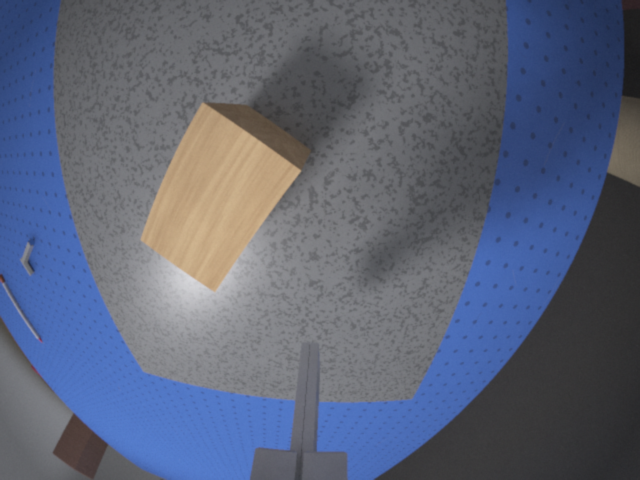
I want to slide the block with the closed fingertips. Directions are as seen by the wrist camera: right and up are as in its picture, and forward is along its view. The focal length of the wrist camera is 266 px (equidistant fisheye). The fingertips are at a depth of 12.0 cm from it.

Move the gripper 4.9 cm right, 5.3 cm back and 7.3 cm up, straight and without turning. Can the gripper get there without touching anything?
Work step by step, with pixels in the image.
Path of the gripper's tip: [311, 355] to [475, 181]
Height above the table: 3.9 cm to 5.1 cm
Nothing is in the way.
Answer: Yes

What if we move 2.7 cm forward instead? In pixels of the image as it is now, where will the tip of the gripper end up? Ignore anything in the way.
[312, 336]

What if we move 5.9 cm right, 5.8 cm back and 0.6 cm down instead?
[484, 424]
